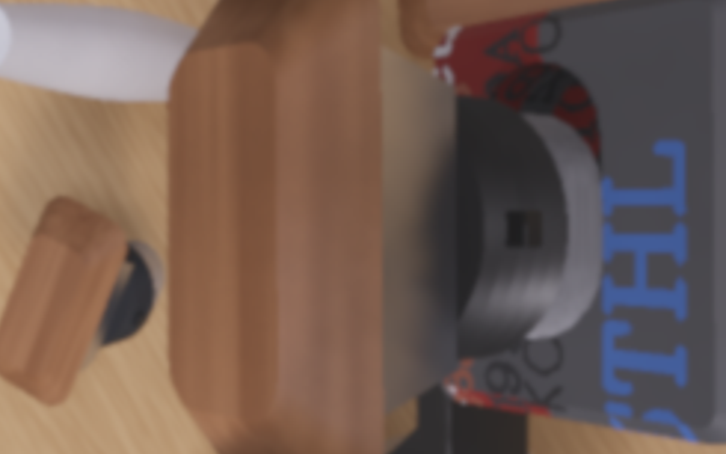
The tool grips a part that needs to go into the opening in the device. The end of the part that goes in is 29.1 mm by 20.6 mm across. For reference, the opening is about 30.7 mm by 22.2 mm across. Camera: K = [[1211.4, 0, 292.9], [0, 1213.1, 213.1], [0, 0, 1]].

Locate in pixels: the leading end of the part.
(539, 226)

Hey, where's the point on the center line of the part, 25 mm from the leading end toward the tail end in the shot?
(406, 228)

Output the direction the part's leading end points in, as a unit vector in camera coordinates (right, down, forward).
[0.76, 0.00, 0.64]

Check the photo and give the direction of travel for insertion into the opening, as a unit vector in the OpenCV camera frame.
[0.81, -0.01, 0.58]

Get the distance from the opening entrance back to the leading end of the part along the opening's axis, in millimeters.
1 mm

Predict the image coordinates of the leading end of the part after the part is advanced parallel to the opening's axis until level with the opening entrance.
(544, 226)

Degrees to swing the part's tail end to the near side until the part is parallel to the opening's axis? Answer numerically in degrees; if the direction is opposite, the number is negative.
-5

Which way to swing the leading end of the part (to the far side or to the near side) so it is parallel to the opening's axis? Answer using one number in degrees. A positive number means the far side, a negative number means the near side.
-5

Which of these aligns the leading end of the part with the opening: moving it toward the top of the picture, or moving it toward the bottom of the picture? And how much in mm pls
up, 7 mm

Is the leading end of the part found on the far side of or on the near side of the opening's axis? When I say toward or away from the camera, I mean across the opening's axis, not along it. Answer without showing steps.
near side

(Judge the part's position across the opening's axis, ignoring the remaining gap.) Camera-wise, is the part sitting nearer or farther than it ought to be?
nearer
